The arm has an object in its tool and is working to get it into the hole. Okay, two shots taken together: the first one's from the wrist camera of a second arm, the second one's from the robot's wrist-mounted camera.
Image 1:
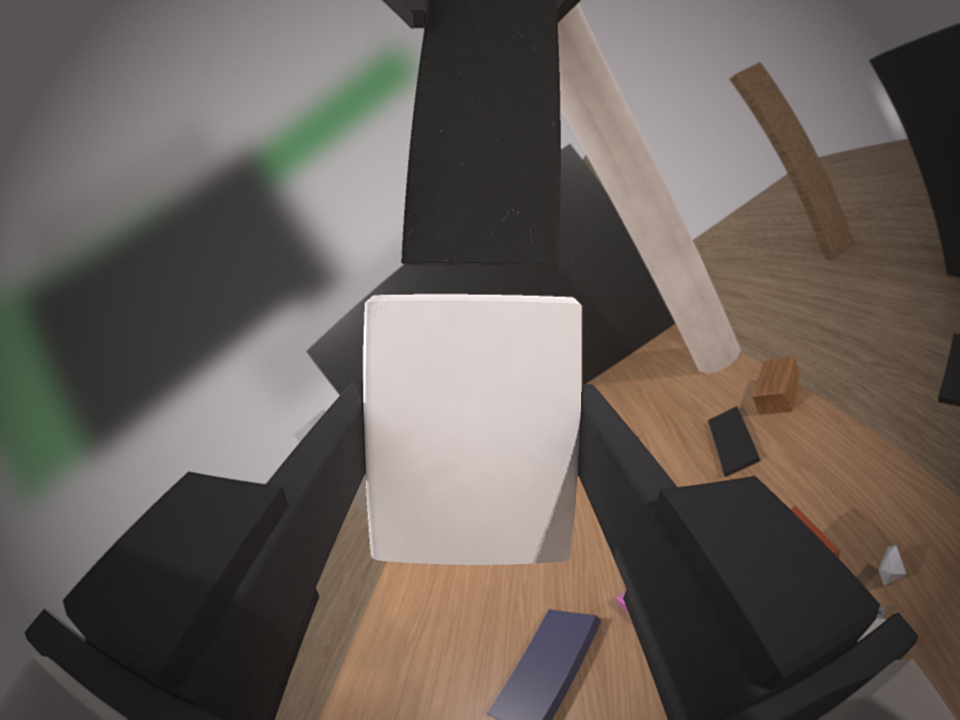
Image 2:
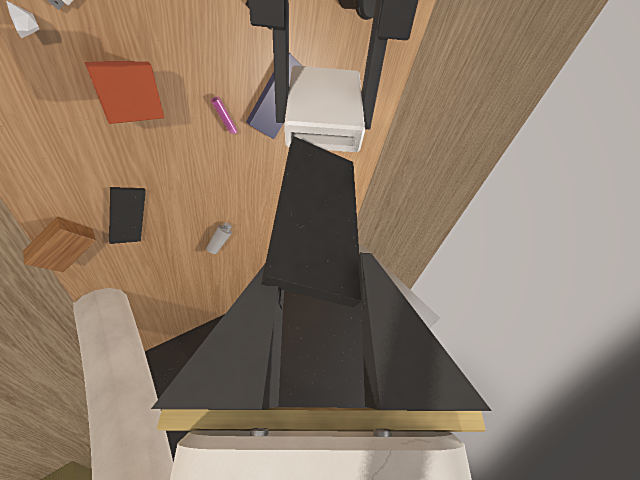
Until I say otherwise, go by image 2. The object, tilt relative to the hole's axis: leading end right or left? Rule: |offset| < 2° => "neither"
neither

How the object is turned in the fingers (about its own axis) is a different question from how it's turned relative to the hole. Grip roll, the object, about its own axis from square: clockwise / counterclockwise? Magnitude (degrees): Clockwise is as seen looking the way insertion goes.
25° clockwise

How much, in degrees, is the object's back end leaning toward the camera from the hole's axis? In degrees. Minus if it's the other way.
10

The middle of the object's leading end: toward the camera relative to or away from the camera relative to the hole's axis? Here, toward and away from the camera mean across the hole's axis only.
away

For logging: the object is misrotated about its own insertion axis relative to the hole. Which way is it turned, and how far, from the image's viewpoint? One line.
clockwise 20 degrees
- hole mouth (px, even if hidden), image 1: (475, 301)
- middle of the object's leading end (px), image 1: (476, 264)
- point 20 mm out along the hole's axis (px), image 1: (476, 225)
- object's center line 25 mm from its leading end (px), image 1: (481, 172)
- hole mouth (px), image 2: (322, 139)
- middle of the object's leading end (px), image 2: (322, 153)
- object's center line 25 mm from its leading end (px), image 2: (320, 178)
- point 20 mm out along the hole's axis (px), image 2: (322, 162)
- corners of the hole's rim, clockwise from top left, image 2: (290, 131), (356, 136), (354, 146), (290, 141)
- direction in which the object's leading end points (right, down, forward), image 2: [0.03, -0.77, 0.64]
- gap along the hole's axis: 1.0 cm
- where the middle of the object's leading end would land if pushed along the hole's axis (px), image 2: (322, 142)
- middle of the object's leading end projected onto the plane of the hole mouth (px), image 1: (476, 303)
